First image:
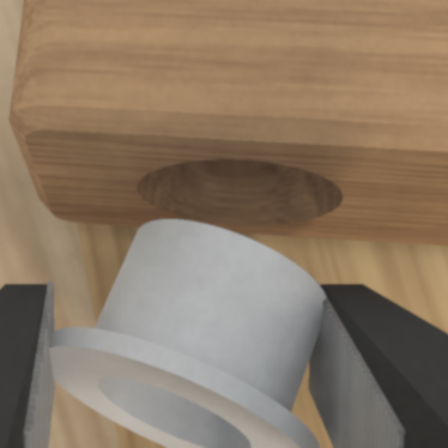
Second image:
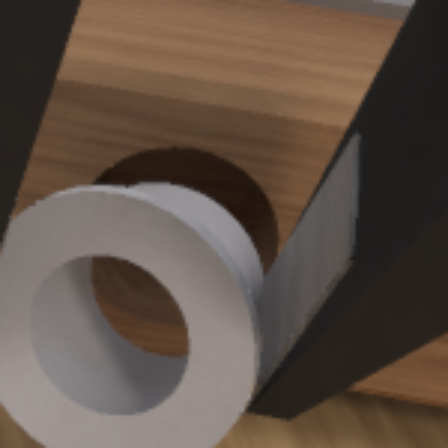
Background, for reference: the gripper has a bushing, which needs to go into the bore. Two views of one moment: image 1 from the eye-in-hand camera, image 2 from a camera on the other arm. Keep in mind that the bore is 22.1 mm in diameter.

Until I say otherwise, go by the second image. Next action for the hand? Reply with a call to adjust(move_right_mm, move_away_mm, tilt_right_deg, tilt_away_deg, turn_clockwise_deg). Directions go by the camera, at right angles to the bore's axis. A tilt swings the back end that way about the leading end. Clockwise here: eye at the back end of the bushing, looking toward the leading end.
adjust(0.7, -0.5, 17, 9, 0)
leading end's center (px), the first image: x=229, y=273
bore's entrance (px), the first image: x=238, y=195
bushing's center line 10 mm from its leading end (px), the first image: x=195, y=358
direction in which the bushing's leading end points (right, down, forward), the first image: [0.39, -0.81, 0.43]
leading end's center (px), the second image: x=164, y=282
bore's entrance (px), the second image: x=175, y=239
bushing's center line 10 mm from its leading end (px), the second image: x=130, y=314
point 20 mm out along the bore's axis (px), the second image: x=165, y=336
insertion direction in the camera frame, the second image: [0.17, -0.49, 0.86]
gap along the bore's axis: 9 mm
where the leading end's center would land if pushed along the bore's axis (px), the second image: x=168, y=243
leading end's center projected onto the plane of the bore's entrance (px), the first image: x=233, y=196
